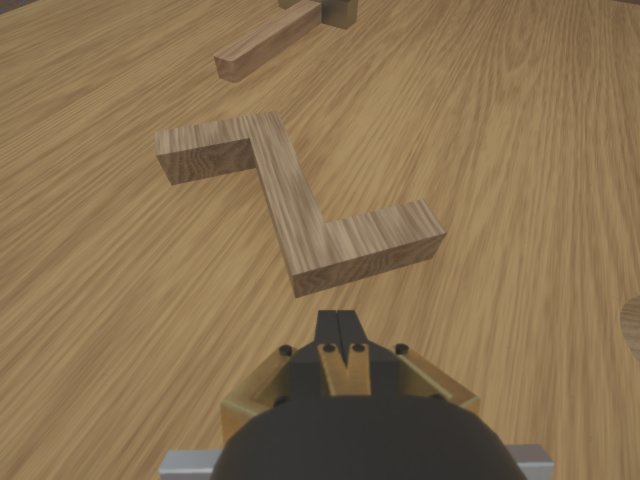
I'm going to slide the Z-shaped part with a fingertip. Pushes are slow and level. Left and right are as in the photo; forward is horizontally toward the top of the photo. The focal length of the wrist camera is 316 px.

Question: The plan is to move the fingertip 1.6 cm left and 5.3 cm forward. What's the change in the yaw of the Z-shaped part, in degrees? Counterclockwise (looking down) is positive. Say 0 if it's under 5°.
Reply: 0
